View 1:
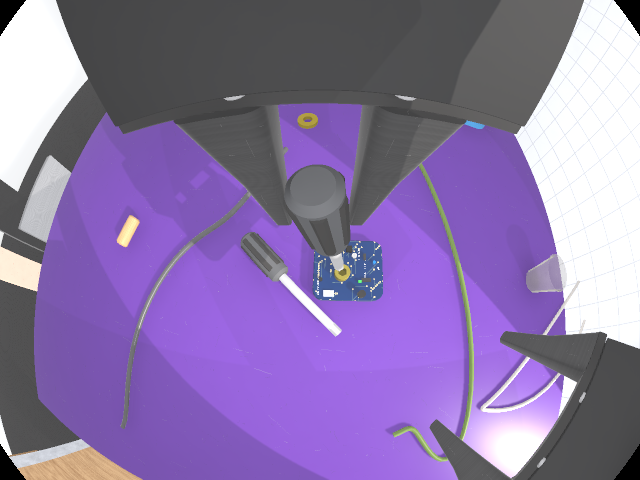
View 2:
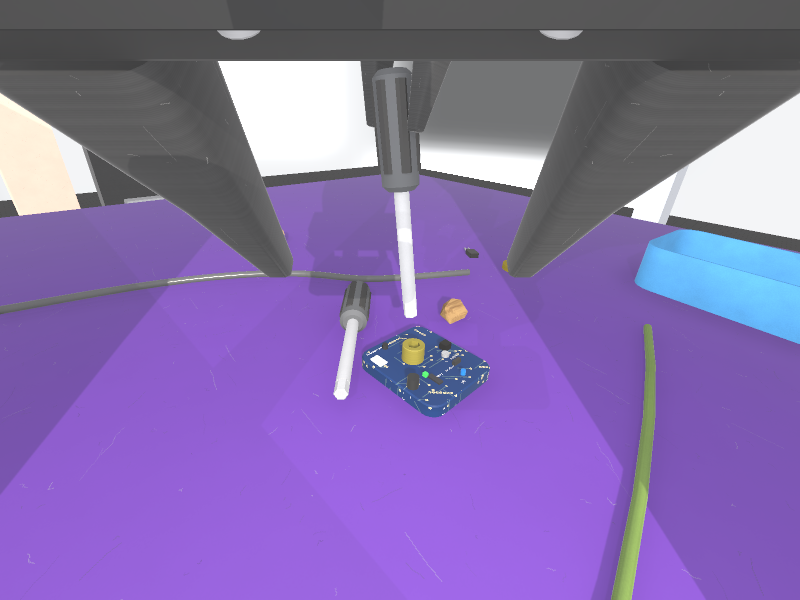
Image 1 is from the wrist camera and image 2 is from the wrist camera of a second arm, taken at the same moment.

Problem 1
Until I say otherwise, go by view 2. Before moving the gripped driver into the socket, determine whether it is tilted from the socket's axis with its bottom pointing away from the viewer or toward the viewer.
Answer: toward

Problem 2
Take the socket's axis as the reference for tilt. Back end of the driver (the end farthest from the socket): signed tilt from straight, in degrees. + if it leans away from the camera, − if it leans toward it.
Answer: 4°

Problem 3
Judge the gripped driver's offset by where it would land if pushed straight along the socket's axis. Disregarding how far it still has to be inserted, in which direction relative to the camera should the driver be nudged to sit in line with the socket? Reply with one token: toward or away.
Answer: toward
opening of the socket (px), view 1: (342, 271)
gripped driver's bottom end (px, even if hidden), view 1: (339, 266)
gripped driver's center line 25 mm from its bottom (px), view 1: (337, 260)
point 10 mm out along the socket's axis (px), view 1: (343, 269)
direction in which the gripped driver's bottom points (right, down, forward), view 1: [0.14, 0.30, 0.94]
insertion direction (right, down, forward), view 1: [0.00, 0.33, 0.94]
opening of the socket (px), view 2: (413, 344)
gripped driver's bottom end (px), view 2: (410, 315)
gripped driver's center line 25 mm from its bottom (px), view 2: (408, 280)
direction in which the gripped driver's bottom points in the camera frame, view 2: [0.08, 0.91, 0.40]
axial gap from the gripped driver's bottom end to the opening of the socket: 20 mm
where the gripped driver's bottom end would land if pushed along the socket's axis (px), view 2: (408, 341)
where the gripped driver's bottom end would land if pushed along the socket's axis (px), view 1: (337, 271)
